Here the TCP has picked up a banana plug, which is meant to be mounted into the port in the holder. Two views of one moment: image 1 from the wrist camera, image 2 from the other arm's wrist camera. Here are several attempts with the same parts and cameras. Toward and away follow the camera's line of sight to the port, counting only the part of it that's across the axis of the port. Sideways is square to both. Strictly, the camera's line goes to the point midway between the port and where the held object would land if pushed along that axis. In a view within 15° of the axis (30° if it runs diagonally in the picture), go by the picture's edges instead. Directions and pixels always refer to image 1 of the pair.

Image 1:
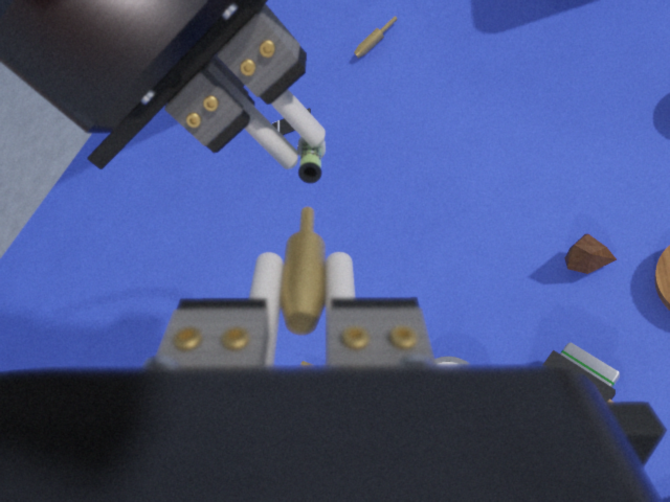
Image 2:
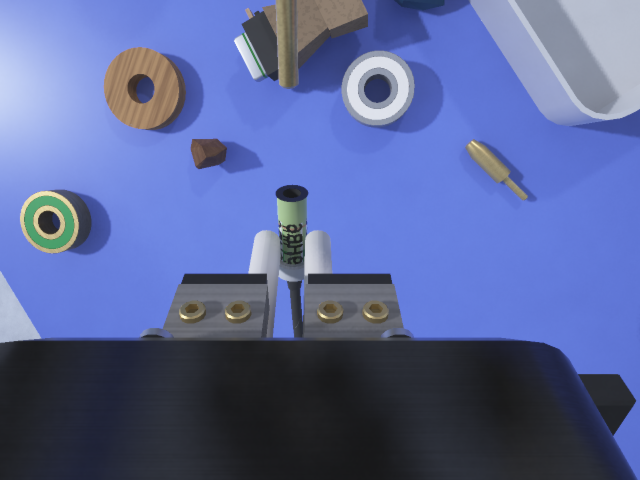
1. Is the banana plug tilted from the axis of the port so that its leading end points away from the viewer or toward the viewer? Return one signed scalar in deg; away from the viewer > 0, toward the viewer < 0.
0.0
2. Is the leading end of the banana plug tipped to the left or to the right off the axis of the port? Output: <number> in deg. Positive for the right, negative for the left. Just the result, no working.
0.0
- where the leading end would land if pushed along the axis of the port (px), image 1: (310, 172)

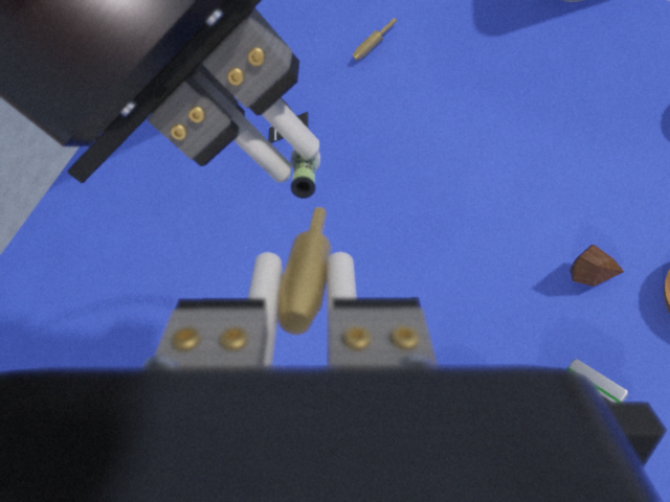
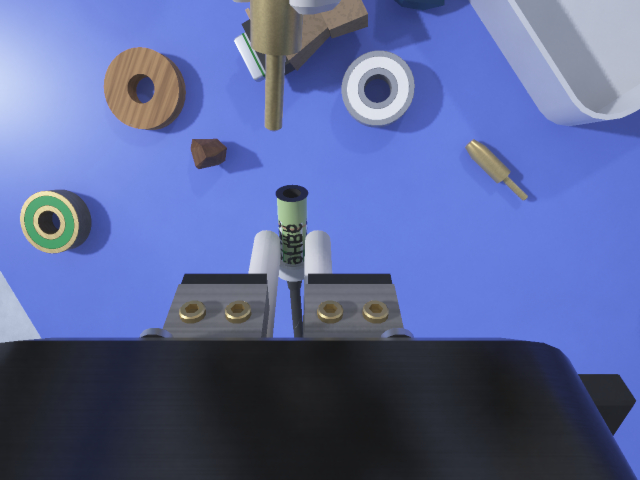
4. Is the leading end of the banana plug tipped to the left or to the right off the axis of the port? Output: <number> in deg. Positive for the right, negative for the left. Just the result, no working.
+6.2
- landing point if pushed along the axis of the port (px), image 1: (320, 188)

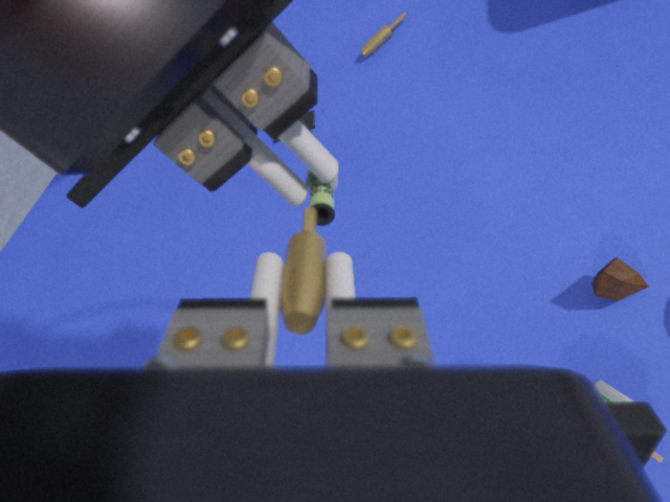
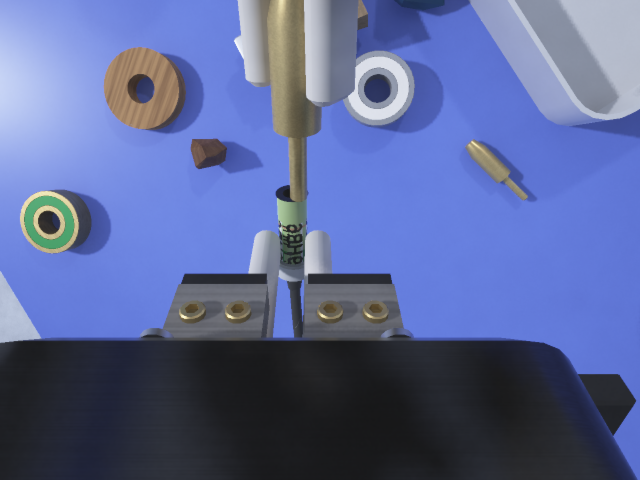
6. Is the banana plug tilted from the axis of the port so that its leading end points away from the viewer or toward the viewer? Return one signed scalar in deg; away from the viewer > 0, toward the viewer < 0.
+1.6
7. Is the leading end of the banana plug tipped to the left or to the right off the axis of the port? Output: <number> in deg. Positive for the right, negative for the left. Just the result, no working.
+1.4
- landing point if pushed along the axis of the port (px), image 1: (310, 211)

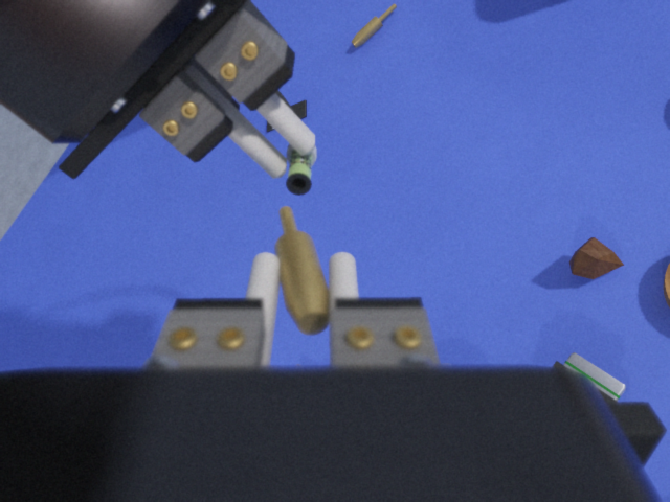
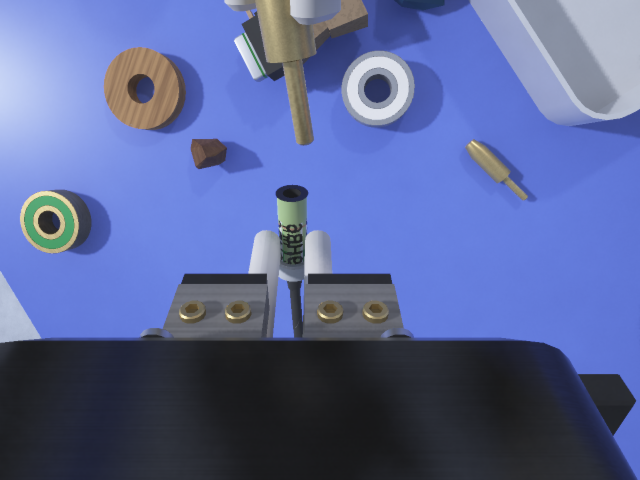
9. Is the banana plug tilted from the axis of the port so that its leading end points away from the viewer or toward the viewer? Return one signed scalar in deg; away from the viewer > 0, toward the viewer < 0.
+2.1
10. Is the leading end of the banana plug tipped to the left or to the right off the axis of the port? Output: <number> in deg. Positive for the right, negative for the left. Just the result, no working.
-10.9
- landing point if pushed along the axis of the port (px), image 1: (288, 188)

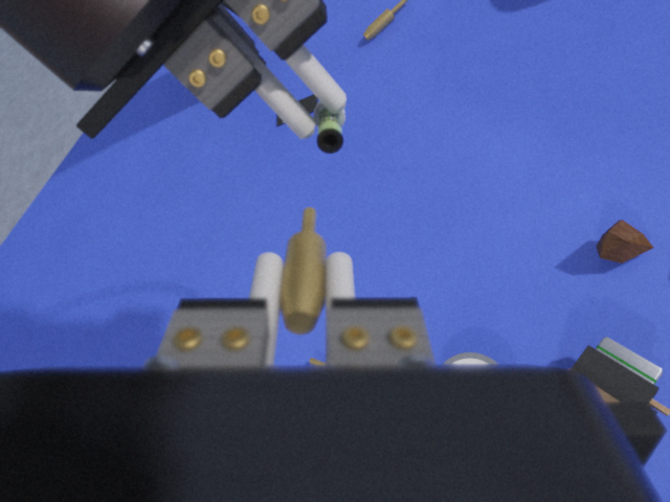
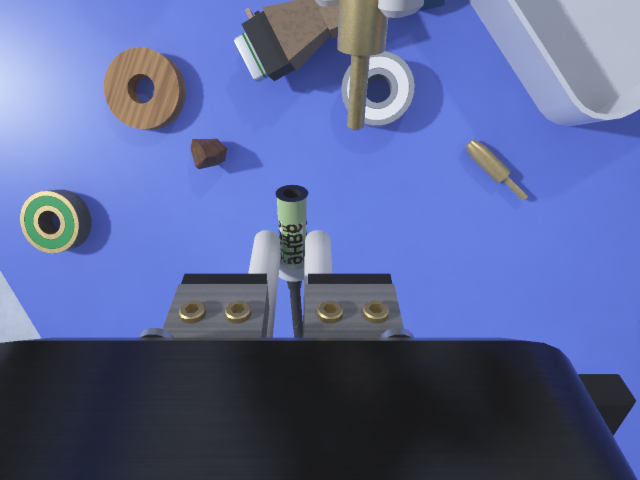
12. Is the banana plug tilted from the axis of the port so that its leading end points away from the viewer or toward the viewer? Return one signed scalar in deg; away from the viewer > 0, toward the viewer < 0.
+0.4
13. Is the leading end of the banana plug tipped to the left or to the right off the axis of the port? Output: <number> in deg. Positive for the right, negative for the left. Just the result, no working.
+1.0
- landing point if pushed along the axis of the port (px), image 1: (310, 191)

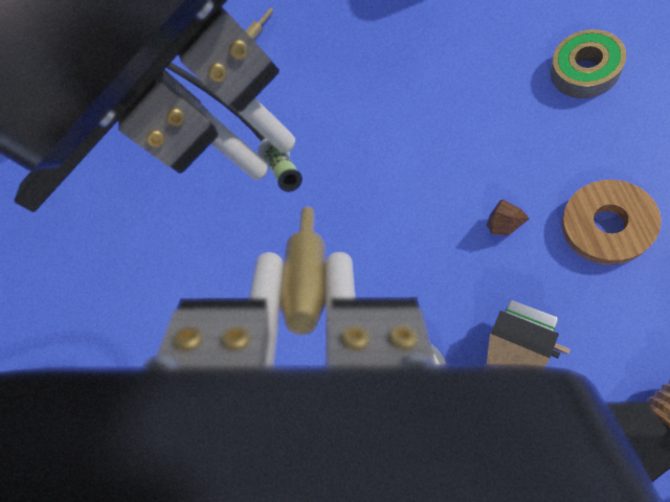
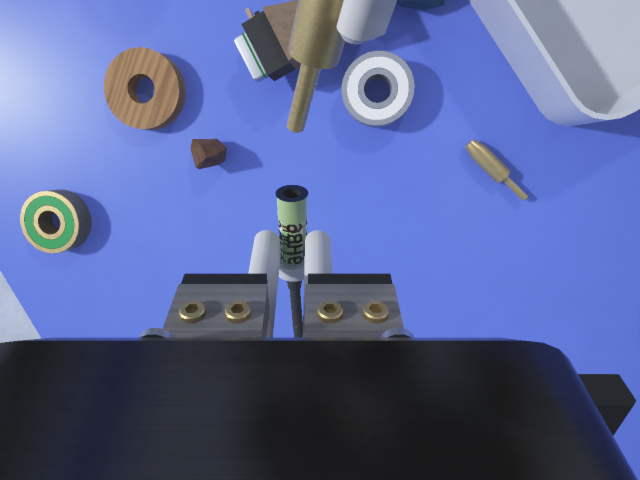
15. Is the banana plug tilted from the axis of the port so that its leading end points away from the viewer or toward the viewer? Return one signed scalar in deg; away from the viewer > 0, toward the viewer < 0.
+8.8
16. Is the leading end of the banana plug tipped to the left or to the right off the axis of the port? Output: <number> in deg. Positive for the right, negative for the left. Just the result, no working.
+16.3
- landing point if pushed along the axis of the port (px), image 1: (293, 187)
